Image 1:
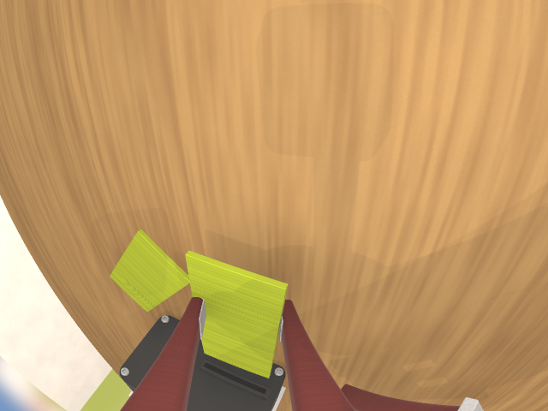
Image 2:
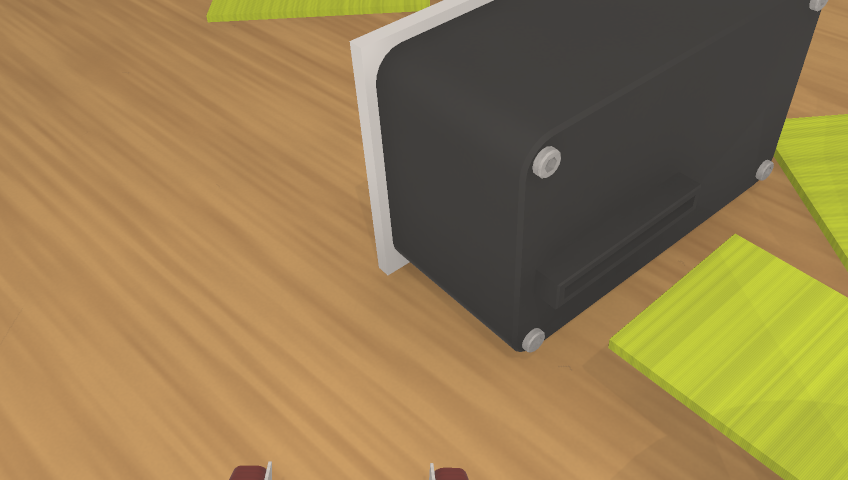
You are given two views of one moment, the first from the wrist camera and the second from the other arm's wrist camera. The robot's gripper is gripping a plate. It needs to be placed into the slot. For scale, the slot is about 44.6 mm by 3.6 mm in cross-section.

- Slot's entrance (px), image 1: (234, 378)
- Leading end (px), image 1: (236, 364)
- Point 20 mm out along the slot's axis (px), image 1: (233, 366)
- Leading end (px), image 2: (674, 287)
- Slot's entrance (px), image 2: (632, 244)
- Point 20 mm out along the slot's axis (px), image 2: (707, 293)
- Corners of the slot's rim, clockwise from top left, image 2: (565, 288), (695, 195), (692, 206), (563, 299)
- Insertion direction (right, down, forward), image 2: [-0.63, -0.51, 0.58]
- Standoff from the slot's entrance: 11.9 mm
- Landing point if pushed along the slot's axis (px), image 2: (631, 259)
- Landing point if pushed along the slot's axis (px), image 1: (236, 371)
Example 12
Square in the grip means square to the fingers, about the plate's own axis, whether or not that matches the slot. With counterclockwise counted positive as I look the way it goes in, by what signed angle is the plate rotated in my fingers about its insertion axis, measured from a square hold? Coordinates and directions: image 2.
-22.2°
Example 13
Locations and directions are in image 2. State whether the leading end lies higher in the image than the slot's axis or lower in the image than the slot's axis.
Lower
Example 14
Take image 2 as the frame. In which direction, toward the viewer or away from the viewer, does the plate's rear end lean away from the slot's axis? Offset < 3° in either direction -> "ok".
ok
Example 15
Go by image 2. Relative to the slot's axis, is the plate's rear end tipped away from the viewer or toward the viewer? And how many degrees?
0.4° away
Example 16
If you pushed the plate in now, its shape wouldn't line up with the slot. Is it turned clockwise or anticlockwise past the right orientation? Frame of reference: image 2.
It's turned anticlockwise past it.
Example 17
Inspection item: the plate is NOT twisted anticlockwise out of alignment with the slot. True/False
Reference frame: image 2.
False
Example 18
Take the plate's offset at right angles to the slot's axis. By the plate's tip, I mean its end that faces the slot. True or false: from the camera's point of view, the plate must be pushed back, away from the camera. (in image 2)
False
